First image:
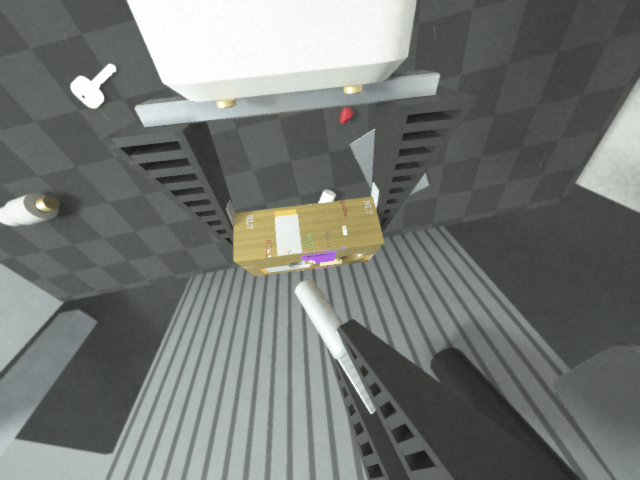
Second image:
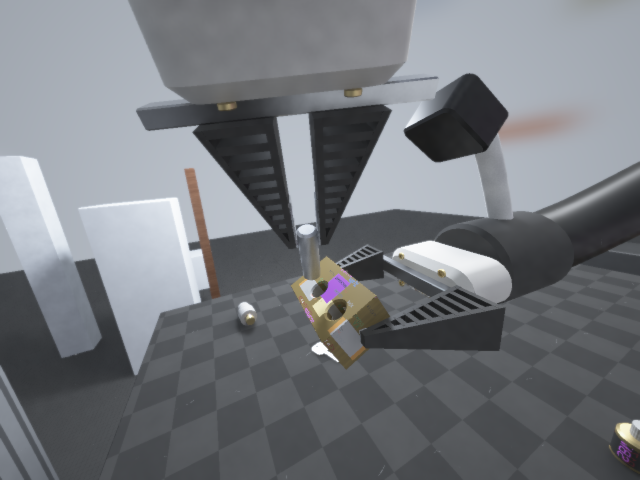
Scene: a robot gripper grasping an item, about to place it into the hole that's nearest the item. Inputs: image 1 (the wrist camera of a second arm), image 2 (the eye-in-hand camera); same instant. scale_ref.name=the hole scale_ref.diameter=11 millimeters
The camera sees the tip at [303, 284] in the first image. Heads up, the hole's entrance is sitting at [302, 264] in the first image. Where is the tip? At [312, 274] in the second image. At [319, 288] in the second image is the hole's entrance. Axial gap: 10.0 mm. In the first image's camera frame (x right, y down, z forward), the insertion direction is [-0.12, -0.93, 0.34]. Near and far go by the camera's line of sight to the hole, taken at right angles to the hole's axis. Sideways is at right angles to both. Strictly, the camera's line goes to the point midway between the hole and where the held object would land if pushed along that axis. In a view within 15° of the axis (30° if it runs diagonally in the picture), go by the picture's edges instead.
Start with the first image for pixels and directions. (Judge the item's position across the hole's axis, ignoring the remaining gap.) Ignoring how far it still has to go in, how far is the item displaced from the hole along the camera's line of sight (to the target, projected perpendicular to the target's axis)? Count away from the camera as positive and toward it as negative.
-1.9 mm
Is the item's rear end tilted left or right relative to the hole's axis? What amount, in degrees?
23.5° right
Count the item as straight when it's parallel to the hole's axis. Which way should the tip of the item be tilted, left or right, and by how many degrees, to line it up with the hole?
Right, 23.5 degrees
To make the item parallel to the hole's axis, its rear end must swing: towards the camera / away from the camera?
Away
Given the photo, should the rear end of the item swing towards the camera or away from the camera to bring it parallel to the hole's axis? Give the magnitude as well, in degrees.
22.2° away
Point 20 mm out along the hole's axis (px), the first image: [306, 308]
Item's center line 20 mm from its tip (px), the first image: [327, 322]
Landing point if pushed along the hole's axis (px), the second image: [321, 286]
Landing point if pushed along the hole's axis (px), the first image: [301, 263]
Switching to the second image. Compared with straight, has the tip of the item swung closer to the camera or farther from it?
farther
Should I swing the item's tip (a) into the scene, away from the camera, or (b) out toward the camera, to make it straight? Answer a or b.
b
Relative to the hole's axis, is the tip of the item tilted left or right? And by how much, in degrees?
19.4° left
